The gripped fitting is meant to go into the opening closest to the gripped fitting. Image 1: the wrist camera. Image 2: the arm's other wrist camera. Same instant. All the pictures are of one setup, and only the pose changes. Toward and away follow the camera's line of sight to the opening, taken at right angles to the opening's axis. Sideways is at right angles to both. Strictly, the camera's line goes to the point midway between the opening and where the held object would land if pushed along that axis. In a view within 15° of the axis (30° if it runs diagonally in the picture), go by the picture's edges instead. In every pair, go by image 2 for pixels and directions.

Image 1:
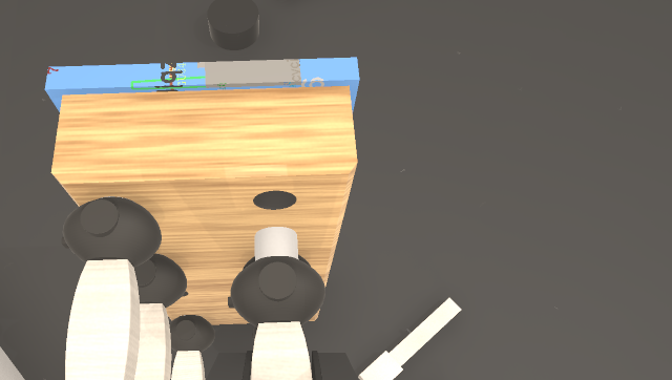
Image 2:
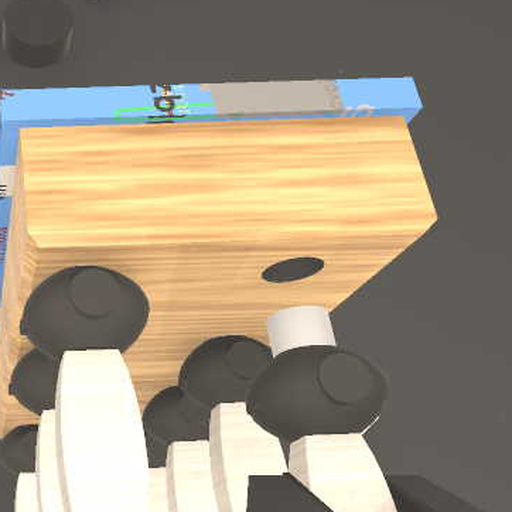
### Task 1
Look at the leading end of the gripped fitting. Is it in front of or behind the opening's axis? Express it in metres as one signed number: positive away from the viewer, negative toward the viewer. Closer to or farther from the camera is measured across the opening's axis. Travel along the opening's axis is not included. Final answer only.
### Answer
0.002

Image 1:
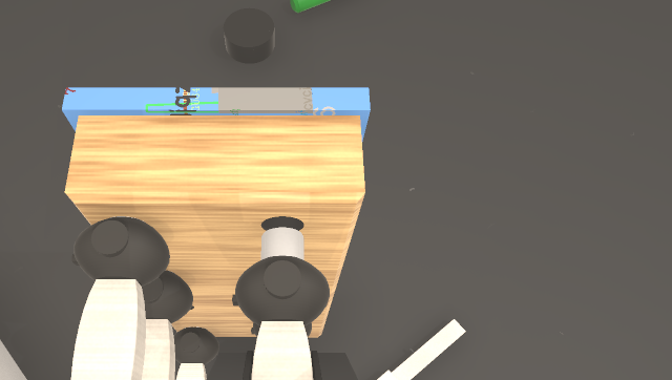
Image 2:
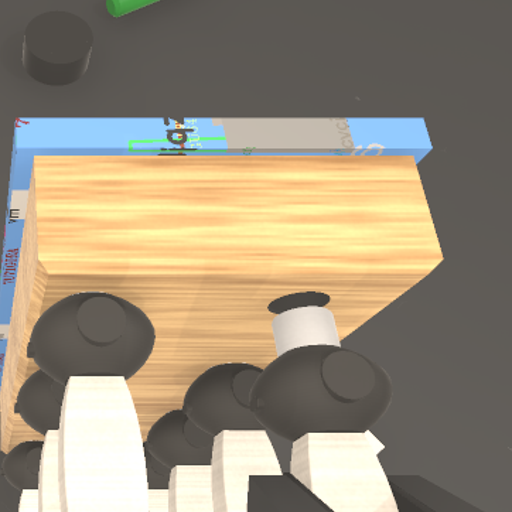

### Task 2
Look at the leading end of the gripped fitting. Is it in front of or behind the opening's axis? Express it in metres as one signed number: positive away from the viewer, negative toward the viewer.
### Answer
0.000

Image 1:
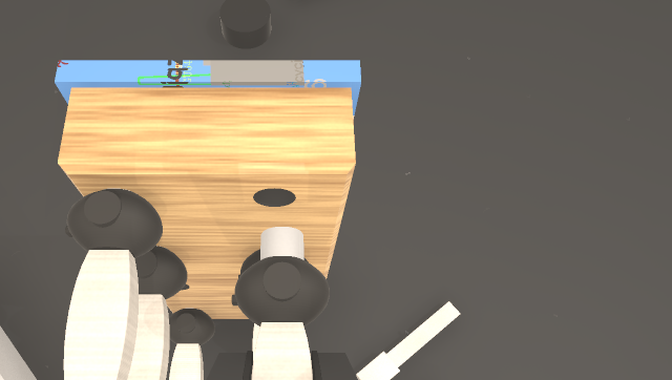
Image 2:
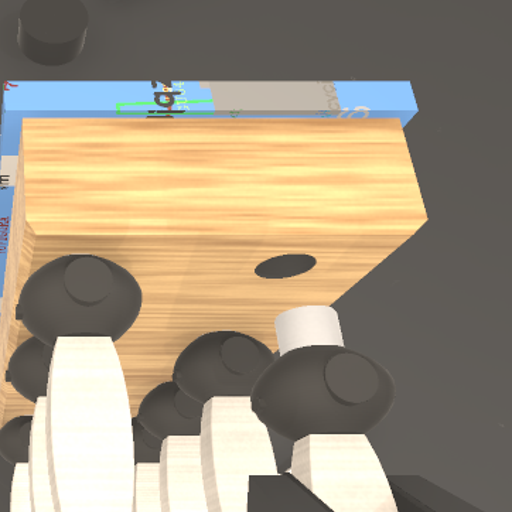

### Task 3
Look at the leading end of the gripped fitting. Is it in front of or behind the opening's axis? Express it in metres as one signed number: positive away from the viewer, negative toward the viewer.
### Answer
0.001

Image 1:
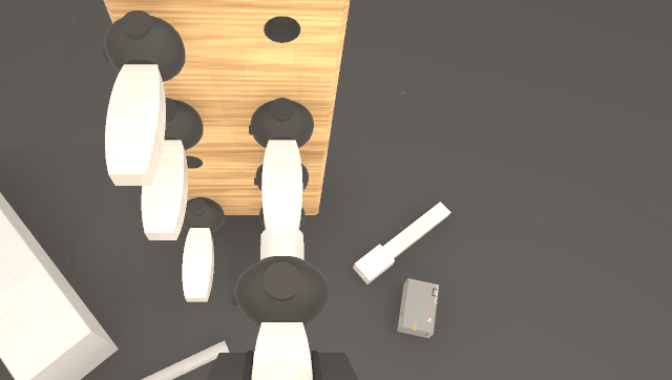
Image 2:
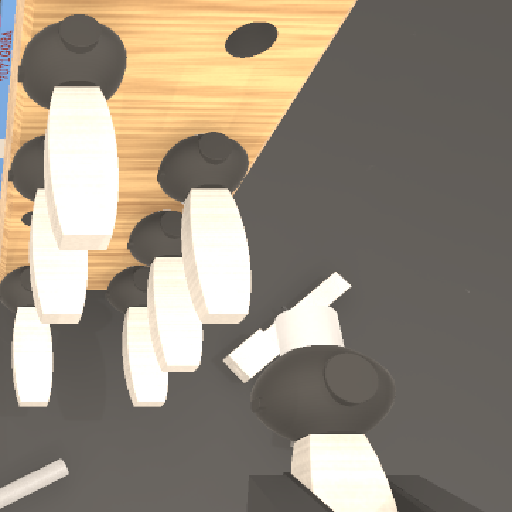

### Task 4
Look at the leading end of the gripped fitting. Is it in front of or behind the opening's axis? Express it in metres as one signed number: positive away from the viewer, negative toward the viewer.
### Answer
0.000
